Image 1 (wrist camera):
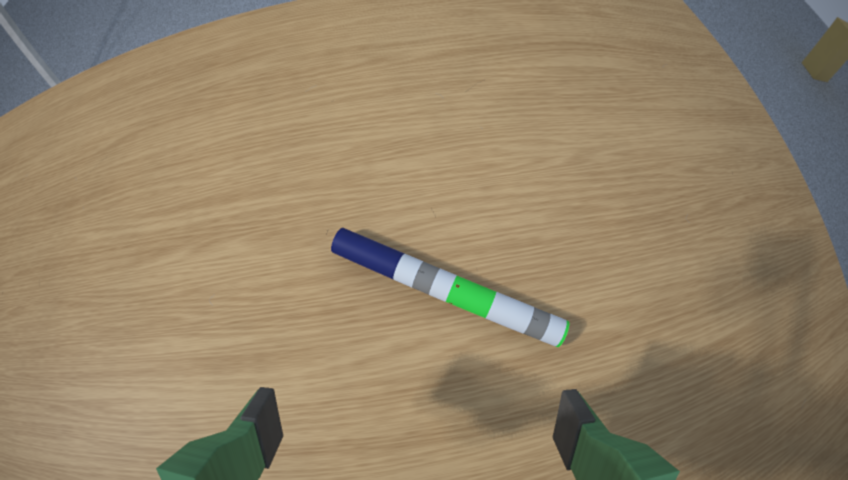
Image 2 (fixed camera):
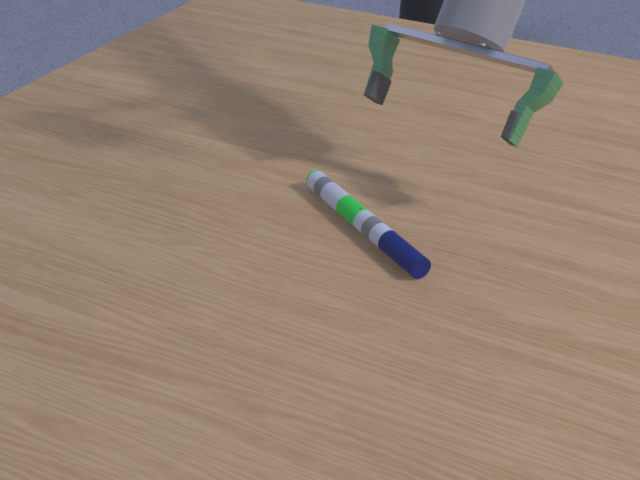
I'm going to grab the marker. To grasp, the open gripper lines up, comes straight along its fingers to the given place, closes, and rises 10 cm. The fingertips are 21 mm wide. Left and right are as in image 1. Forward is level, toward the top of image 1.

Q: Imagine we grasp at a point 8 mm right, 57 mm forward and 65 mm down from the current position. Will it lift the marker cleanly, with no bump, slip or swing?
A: No.
